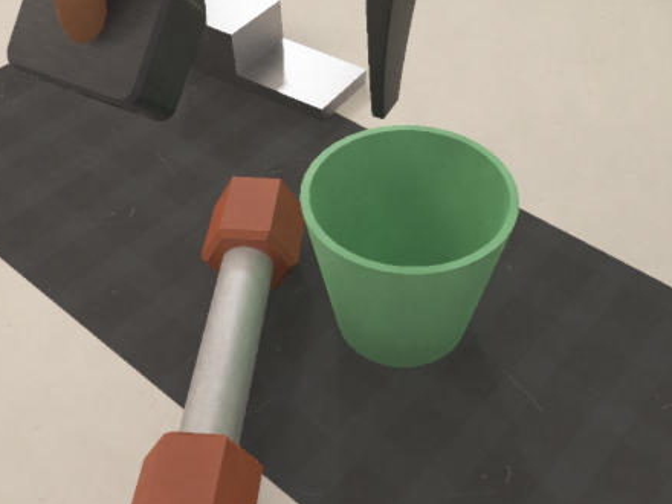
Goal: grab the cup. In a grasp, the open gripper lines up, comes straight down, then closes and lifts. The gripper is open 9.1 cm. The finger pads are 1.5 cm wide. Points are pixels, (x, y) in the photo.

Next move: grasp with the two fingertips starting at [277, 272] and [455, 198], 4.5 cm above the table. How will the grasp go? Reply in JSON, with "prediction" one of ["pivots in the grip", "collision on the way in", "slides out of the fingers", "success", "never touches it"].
{"prediction": "collision on the way in"}
